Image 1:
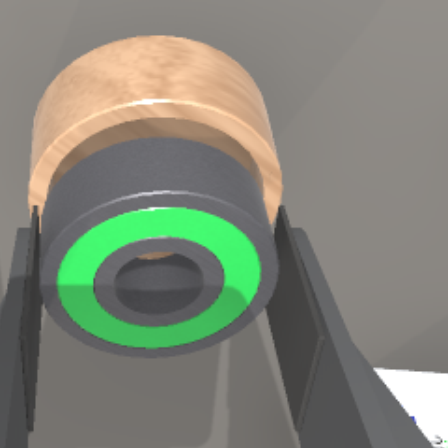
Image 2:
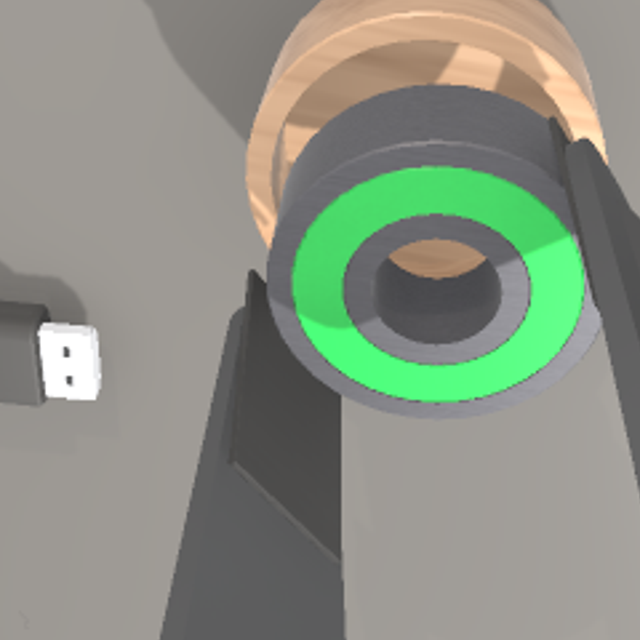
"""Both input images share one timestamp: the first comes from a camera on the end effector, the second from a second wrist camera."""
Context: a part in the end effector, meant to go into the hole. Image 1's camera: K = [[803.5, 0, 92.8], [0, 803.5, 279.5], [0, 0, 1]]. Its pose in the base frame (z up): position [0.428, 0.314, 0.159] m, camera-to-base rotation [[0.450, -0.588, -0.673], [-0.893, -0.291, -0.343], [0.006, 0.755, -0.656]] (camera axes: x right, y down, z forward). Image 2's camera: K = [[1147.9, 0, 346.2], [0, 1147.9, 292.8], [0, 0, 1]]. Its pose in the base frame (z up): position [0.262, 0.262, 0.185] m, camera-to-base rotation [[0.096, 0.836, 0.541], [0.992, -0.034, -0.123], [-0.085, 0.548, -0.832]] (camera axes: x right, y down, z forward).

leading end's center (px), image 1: [152, 228]
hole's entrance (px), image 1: [154, 204]
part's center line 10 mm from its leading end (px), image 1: [156, 266]
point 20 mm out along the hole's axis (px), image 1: [160, 281]
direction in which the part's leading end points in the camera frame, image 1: [-0.02, -0.72, 0.69]
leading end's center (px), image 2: [437, 229]
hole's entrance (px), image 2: [424, 187]
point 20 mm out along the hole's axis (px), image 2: [419, 264]
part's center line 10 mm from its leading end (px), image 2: [436, 272]
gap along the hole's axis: 8.9 mm
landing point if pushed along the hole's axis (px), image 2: [438, 196]
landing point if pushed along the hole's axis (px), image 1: [150, 196]
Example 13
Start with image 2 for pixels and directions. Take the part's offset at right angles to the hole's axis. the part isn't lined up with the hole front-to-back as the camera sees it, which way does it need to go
forward, toward the camera
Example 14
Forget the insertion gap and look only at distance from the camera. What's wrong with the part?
Too far from the camera.
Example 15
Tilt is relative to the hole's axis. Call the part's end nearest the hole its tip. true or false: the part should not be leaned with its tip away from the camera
false
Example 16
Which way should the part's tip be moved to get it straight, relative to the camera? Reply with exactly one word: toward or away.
away
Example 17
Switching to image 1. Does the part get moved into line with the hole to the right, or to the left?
right
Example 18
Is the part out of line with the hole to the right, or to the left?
left
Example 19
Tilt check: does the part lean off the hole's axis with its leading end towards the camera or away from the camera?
away
